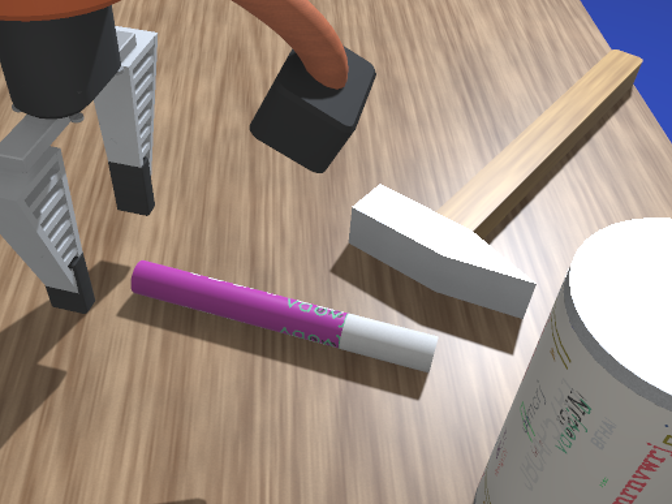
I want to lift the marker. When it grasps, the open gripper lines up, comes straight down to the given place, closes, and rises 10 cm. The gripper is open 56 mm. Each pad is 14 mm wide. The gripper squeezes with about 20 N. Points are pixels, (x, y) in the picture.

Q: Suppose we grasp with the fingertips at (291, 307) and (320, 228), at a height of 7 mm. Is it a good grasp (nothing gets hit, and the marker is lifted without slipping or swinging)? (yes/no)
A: no
